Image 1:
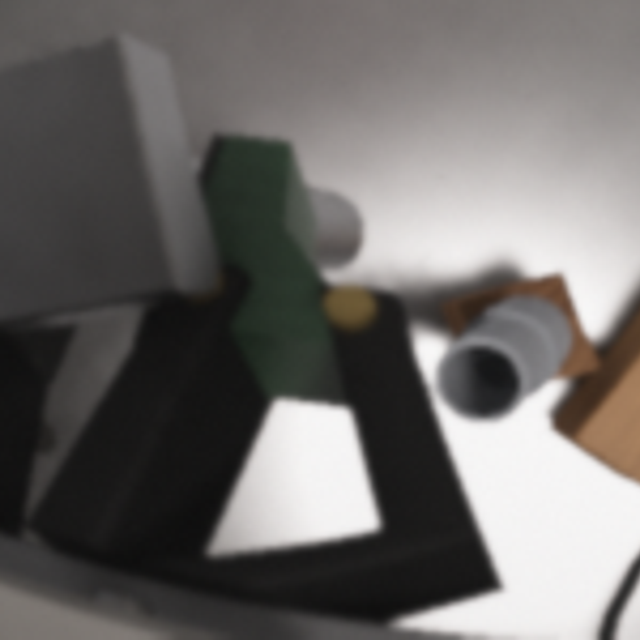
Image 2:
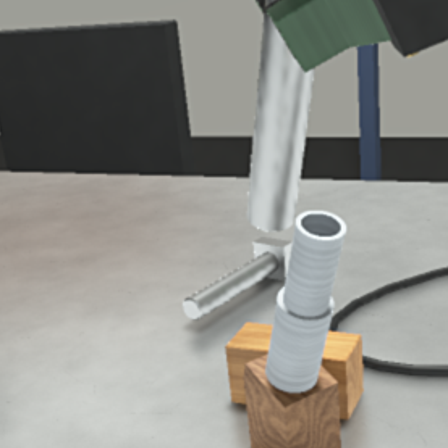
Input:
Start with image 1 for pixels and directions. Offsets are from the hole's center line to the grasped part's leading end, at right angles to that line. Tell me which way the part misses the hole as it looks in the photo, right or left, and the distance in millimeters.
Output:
Left, 24.0 millimeters

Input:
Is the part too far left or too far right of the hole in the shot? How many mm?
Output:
Left, 24.0 mm

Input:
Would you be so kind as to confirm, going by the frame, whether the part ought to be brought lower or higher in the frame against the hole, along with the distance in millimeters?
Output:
Lower, 28.3 mm

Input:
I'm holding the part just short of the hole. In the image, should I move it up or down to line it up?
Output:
down

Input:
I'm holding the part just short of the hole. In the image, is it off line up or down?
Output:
up

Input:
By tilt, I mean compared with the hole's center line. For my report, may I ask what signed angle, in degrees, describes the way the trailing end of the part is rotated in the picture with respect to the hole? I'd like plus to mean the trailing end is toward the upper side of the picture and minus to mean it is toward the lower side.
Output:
+2°

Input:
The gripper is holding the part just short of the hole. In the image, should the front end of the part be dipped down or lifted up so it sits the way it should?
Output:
up

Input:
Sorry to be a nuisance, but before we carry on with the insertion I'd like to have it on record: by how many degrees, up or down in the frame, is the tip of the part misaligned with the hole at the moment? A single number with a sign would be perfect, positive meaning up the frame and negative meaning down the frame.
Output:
-2°
